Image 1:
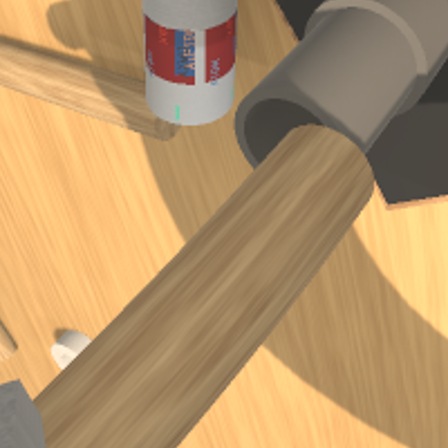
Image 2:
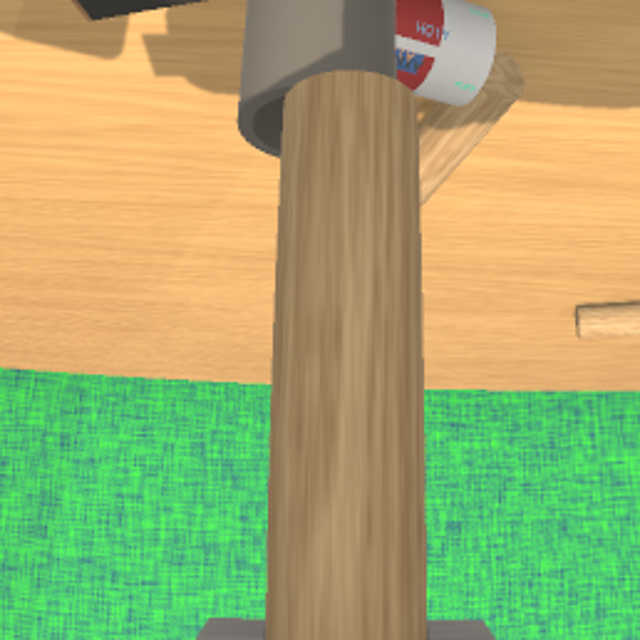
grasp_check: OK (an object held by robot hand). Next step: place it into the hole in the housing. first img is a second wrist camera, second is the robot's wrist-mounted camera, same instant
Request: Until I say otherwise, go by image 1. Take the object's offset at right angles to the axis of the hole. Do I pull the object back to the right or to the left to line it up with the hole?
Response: left
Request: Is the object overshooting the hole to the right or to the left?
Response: right
